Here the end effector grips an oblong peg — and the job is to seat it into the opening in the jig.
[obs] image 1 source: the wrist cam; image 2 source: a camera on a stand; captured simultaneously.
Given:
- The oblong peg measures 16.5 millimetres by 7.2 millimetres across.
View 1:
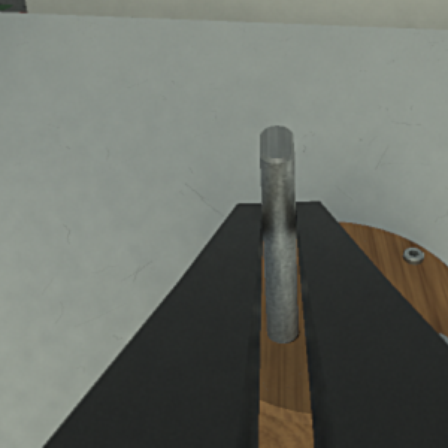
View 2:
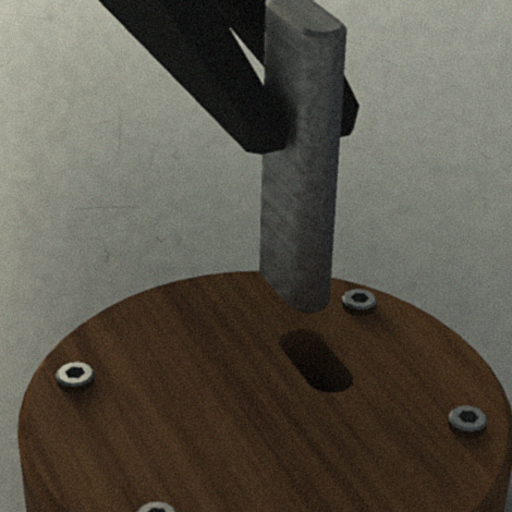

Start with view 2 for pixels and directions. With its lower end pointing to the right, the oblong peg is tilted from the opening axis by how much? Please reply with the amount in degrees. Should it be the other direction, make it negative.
0

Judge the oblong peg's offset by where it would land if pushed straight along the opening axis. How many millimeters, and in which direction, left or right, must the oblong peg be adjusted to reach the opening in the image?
4 mm, right

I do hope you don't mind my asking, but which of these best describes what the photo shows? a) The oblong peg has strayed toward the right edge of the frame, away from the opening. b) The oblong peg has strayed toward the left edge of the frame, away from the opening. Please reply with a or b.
b

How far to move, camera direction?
9 mm toward the camera.
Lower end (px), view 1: (282, 320)
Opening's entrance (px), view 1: (284, 318)
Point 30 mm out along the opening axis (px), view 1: (281, 218)
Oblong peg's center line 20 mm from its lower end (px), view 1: (280, 250)
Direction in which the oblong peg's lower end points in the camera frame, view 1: [0.03, 0.92, 0.39]
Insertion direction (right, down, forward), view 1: [0.03, 0.92, 0.39]
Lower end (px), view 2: (293, 287)
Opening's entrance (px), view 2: (316, 359)
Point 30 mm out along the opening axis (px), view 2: (326, 199)
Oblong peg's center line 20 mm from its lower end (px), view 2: (298, 181)
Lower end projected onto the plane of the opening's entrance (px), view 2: (292, 327)
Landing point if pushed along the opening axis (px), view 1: (282, 346)
